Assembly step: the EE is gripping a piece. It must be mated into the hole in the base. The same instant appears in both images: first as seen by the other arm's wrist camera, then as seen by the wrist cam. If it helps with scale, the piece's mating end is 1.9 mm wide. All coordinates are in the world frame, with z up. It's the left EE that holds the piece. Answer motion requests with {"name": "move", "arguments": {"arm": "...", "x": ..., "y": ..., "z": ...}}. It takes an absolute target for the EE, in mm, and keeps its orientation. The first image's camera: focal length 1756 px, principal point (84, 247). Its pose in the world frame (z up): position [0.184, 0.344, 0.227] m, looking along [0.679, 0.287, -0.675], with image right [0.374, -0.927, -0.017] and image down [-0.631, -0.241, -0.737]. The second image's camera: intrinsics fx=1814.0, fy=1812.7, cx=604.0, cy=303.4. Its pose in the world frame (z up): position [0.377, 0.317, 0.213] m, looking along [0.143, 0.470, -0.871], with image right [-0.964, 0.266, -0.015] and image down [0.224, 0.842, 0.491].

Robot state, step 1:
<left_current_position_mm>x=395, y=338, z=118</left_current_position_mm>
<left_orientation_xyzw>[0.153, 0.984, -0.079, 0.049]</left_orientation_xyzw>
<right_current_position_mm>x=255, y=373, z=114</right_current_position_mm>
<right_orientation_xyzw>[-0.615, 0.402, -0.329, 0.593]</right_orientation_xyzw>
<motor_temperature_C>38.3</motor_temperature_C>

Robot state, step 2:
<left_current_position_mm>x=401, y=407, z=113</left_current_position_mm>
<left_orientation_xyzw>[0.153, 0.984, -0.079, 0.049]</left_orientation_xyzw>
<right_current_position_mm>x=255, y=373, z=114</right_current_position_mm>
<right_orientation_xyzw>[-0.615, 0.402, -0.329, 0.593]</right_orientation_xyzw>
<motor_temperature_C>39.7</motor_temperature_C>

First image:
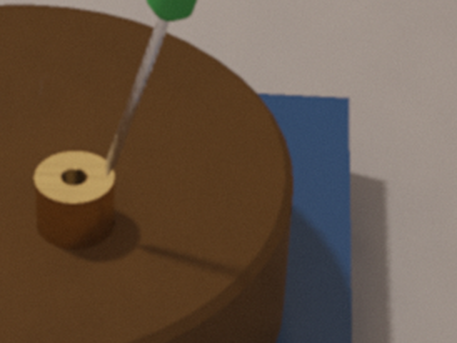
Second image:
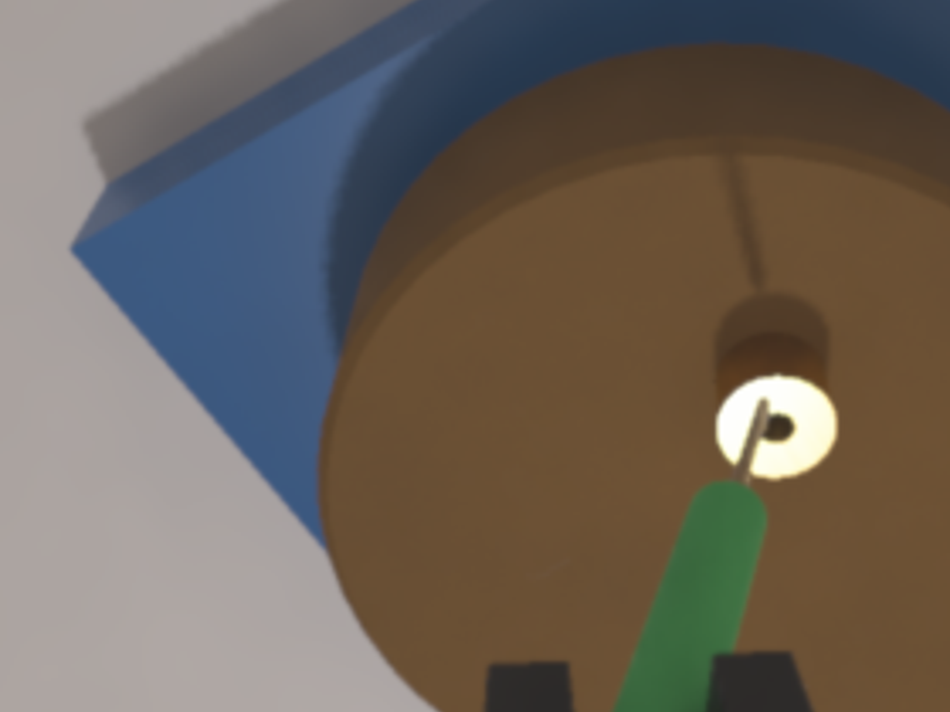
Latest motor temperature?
39.7 C
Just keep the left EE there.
{"name": "move", "arguments": {"arm": "left", "x": 401, "y": 407, "z": 113}}
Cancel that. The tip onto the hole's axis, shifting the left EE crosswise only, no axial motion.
{"name": "move", "arguments": {"arm": "left", "x": 401, "y": 413, "z": 113}}
